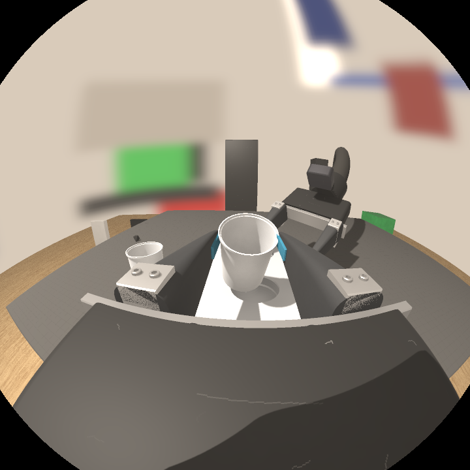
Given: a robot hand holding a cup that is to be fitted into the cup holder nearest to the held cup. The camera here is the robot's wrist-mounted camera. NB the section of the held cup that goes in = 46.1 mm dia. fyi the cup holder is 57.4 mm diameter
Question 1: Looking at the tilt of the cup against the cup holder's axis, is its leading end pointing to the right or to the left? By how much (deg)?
Left, 5°
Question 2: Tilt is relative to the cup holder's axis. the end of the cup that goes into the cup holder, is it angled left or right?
left
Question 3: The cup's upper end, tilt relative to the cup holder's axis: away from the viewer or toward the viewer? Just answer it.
Toward
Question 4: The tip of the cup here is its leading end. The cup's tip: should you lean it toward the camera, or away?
toward
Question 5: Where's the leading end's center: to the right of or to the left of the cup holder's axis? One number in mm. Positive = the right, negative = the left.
-15
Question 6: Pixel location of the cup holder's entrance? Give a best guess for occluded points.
(255,286)
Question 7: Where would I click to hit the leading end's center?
(243,273)
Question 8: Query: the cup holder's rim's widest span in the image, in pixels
49 px
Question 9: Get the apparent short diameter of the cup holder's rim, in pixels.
28 px
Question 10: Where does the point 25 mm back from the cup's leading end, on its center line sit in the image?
(244,260)
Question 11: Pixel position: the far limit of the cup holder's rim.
(255,274)
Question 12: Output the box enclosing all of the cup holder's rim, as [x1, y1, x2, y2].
[230, 274, 279, 302]
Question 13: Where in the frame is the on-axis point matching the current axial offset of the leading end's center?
(256,274)
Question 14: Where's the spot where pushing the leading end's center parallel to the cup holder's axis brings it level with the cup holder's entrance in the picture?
(242,286)
